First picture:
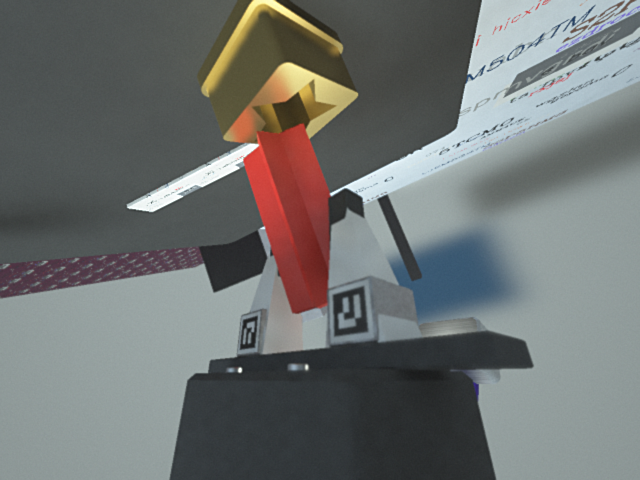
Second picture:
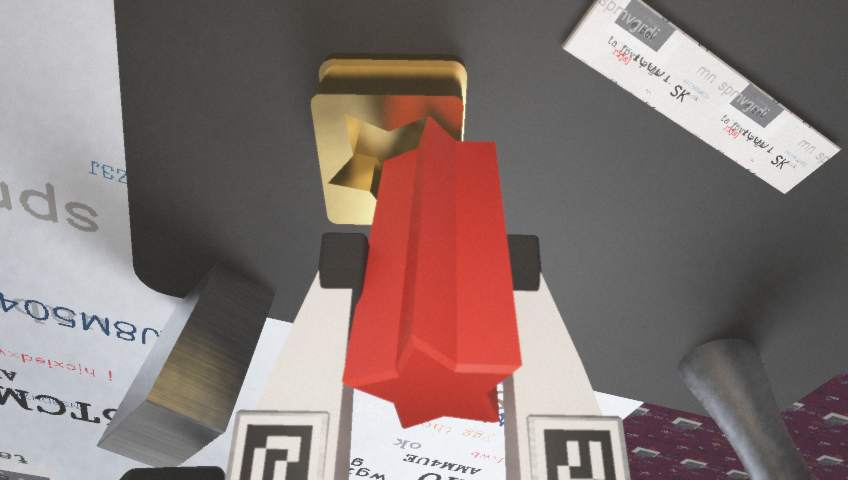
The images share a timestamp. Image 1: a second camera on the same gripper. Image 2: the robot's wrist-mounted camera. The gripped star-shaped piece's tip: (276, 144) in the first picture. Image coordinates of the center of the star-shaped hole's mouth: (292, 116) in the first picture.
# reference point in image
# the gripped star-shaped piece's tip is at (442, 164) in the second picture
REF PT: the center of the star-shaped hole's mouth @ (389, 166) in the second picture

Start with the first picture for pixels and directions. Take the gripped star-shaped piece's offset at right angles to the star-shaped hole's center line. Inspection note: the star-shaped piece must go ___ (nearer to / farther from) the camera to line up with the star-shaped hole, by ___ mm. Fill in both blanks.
Nearer to, 12.0 mm

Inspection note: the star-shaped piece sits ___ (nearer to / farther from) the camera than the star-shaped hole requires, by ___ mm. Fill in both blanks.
Farther from, 12.0 mm

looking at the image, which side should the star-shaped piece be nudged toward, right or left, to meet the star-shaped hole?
right

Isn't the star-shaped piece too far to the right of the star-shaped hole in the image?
No

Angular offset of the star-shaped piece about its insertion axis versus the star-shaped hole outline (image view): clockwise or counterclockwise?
clockwise

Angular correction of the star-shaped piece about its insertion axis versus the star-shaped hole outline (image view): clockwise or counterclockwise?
counterclockwise

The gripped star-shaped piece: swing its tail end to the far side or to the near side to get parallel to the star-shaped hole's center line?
far side

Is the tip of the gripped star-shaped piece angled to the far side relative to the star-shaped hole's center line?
yes

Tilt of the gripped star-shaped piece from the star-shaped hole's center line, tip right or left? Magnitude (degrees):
right, 1.0°

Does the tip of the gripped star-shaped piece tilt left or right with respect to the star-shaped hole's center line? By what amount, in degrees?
right, 1.0°

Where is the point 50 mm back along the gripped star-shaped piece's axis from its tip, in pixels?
(312, 245)

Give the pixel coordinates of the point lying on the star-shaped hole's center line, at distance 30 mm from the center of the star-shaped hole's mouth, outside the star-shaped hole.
(317, 181)

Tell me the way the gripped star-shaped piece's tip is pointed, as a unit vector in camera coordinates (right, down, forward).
[-0.33, -0.92, 0.19]

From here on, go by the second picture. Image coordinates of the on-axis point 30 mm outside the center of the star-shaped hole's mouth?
(381, 226)

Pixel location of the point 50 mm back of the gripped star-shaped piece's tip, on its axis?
(438, 291)

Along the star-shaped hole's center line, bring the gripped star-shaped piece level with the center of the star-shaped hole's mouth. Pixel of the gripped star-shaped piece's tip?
(442, 160)

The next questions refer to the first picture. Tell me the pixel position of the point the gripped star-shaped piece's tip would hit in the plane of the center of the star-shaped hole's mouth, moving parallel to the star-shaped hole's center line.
(274, 139)
